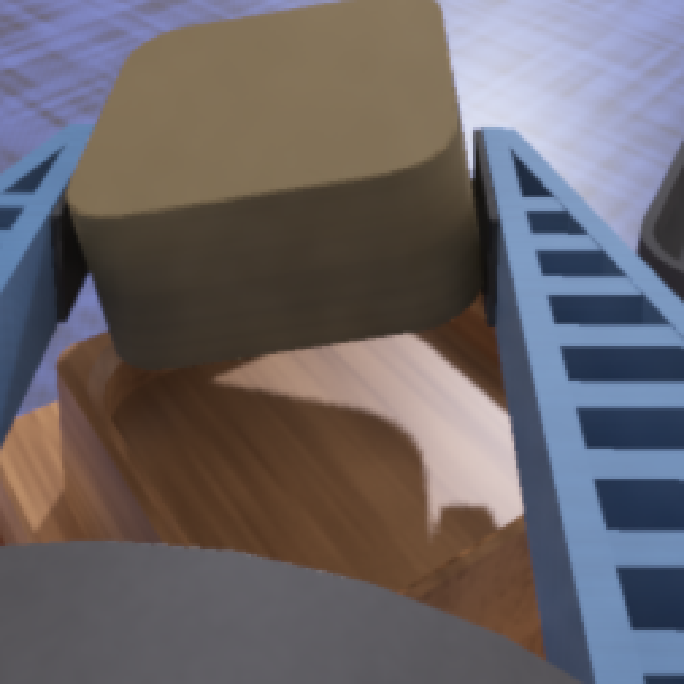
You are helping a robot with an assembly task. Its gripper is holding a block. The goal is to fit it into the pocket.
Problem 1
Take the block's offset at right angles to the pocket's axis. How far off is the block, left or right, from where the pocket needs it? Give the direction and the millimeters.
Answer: 5.6 mm left
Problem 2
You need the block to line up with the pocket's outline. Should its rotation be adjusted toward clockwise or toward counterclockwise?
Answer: It should be adjusted toward counterclockwise.
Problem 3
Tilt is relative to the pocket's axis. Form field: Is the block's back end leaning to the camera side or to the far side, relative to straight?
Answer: The back end leans 5° to the camera side.
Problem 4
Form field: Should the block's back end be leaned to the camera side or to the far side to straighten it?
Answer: The back end should be leaned 5° to the far side.
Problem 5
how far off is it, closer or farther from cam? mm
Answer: farther, 16.5 mm
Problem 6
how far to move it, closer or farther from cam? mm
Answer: closer, 16.5 mm
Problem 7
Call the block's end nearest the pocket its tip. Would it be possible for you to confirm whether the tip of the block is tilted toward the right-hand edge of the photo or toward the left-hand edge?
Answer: It is tilted toward the right-hand edge.
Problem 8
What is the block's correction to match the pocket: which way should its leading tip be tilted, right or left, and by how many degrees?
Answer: Left, 11 degrees
